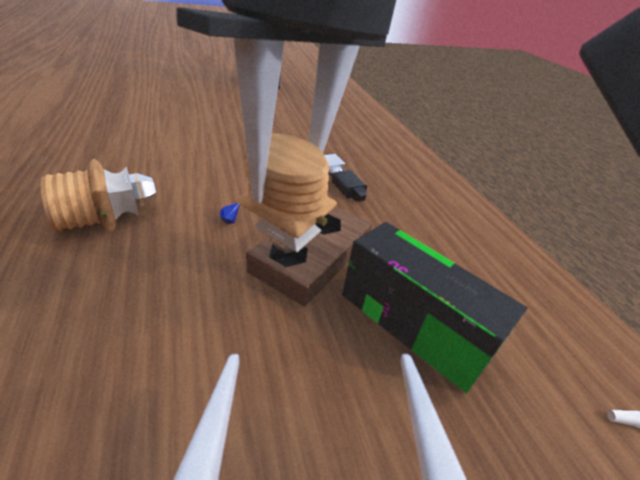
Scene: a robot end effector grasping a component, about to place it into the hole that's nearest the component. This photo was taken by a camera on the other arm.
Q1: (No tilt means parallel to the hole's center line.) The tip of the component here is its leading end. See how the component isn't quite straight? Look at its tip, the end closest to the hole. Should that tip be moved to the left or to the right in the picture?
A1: Left
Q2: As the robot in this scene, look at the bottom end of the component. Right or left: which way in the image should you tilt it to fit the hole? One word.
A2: left
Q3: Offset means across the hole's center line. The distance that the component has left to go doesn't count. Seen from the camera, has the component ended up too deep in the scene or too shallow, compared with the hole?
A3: Too shallow
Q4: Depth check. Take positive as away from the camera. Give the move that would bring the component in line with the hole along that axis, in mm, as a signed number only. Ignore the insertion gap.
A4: +1.8
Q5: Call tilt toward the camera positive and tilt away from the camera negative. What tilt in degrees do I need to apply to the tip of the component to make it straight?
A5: +6°
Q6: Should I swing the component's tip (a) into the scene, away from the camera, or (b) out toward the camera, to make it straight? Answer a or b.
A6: b
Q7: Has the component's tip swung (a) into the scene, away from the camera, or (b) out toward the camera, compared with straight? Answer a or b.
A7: a
